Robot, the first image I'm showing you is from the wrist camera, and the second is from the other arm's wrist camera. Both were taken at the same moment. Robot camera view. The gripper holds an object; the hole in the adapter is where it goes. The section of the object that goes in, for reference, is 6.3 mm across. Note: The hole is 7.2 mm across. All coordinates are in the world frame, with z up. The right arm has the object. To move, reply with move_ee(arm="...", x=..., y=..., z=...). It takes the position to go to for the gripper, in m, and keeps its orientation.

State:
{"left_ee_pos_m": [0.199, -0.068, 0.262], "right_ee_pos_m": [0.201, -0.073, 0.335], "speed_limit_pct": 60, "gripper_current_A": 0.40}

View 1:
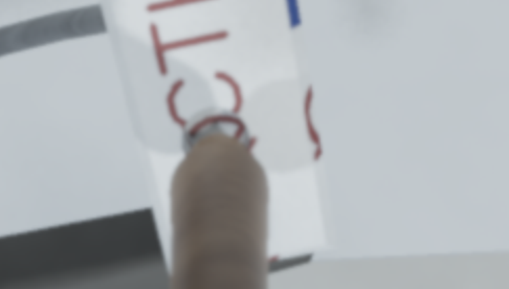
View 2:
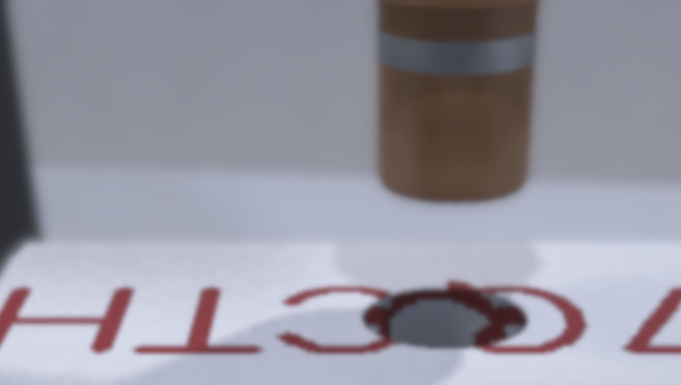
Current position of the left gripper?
[0.199, -0.068, 0.262]
